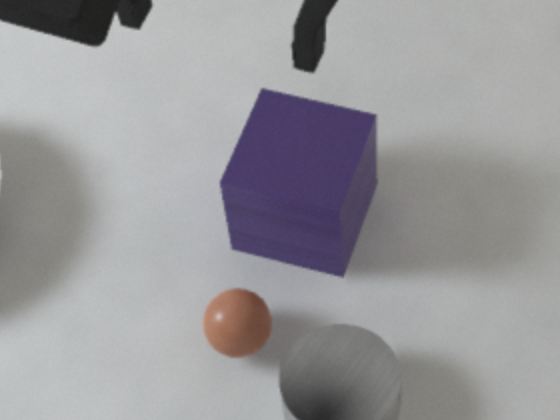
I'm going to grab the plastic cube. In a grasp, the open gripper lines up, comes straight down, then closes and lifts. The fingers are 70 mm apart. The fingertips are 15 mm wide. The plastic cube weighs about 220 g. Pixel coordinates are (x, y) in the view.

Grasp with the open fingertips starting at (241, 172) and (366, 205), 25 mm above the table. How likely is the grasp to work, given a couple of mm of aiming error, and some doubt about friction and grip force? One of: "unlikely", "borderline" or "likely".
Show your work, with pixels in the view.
Way in: clear.
The fingers overlap it by 38 mm from their tips.
Width at the pads: 62 mm
Once gripped, the pads press on it head-on.
Weight: about 220 g
Center of mass: (302, 183), 1 mm horizontally from the middle of where it's gripped
The pads can hold that.
Answer: likely
